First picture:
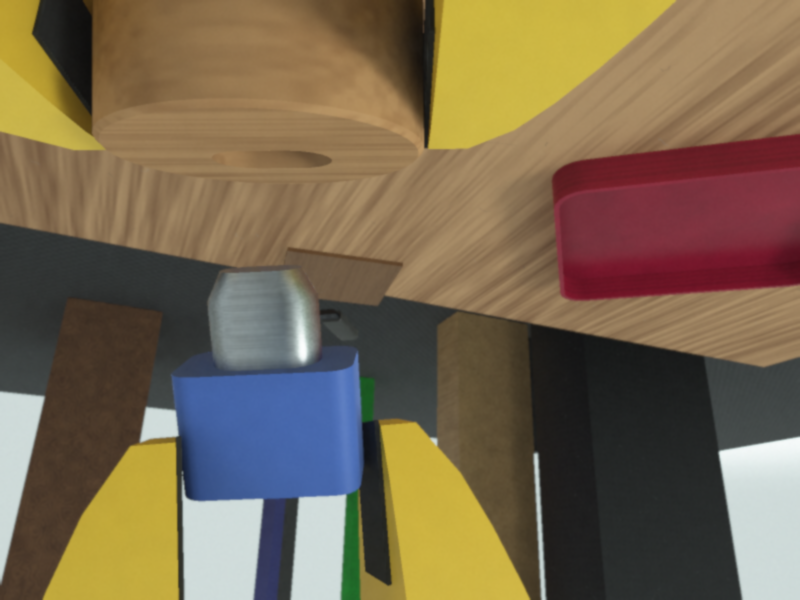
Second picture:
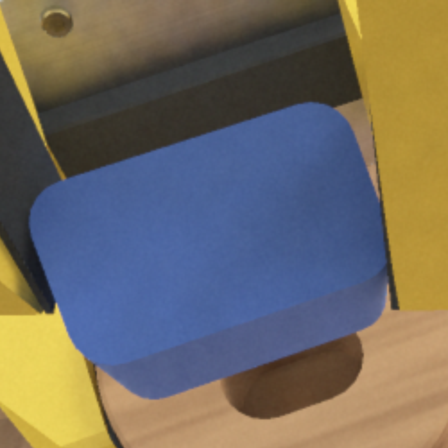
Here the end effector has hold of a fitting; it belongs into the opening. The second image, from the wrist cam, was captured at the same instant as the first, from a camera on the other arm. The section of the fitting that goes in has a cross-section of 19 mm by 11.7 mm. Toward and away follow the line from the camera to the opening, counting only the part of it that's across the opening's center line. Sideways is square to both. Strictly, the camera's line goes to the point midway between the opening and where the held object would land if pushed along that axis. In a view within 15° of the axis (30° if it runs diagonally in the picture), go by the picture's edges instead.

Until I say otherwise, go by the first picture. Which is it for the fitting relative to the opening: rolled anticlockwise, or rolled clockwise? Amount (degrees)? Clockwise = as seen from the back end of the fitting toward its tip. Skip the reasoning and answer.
0°
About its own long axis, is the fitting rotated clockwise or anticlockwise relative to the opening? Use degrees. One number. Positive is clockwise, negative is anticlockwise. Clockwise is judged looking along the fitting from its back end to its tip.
0
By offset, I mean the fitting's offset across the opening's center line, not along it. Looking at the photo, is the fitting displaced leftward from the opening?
Yes
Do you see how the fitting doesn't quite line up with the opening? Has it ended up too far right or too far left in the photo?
It's ended up too far left.
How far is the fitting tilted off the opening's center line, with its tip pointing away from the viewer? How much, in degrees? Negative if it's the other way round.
-10
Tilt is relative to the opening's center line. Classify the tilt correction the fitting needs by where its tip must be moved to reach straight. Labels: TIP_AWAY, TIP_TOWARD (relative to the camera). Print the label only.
TIP_AWAY
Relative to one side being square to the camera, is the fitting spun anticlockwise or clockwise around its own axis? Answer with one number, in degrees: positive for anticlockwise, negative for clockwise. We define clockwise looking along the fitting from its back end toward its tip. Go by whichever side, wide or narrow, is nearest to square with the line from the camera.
13
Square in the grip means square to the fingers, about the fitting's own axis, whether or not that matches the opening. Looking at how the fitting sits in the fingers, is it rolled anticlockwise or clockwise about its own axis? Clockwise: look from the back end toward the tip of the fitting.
Anticlockwise
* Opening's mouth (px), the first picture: (272, 160)
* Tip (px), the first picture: (261, 268)
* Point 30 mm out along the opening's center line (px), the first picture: (272, 333)
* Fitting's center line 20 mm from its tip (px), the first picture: (270, 380)
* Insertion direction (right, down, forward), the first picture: [0.00, -1.00, 0.01]
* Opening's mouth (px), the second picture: (291, 365)
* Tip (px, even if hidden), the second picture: (251, 320)
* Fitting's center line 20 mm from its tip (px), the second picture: (234, 280)
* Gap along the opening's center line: 18.8 mm
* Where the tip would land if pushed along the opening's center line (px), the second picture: (278, 369)
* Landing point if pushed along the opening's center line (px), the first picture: (261, 160)
